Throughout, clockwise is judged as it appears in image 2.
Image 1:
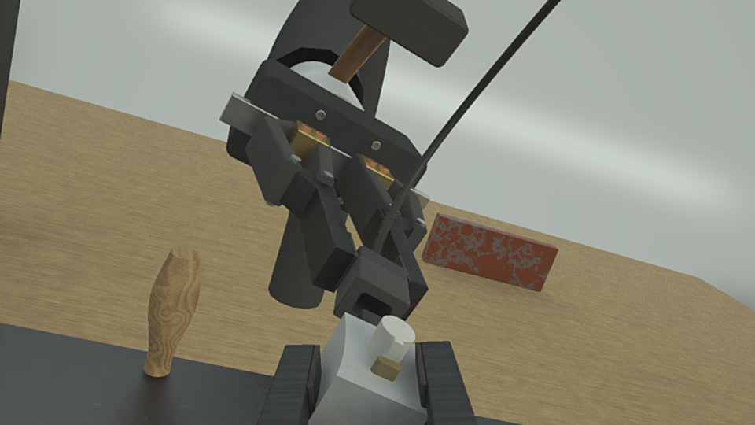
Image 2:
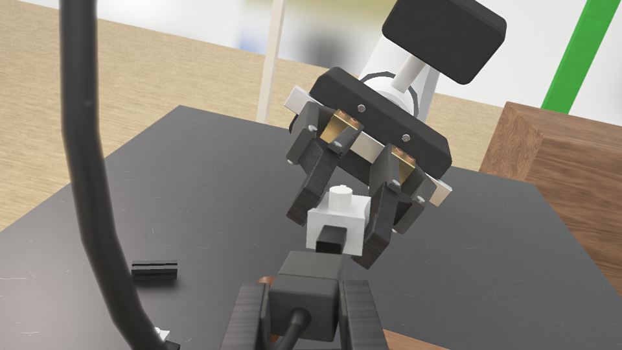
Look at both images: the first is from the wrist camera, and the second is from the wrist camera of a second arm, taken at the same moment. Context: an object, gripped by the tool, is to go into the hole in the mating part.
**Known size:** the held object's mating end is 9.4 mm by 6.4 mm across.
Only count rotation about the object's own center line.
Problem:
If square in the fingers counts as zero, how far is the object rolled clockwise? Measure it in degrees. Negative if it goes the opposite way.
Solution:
-29
